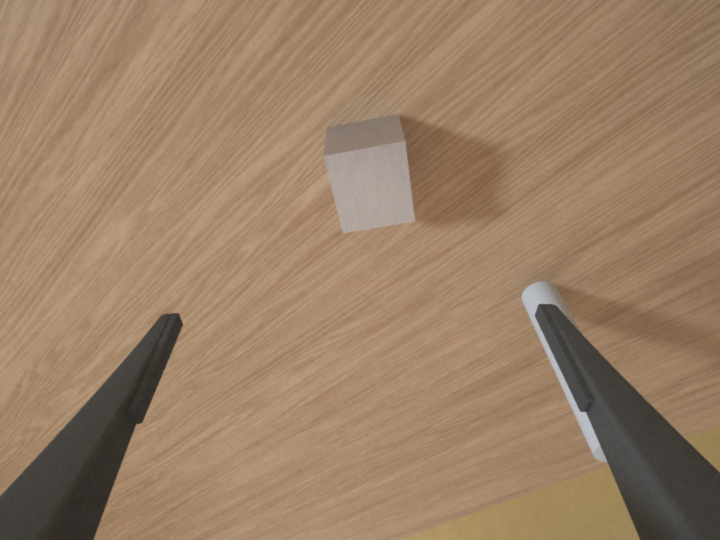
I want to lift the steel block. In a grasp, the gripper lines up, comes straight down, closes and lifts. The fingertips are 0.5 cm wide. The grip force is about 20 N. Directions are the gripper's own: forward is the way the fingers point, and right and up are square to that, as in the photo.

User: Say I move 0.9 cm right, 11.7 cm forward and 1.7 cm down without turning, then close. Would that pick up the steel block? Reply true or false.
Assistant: true
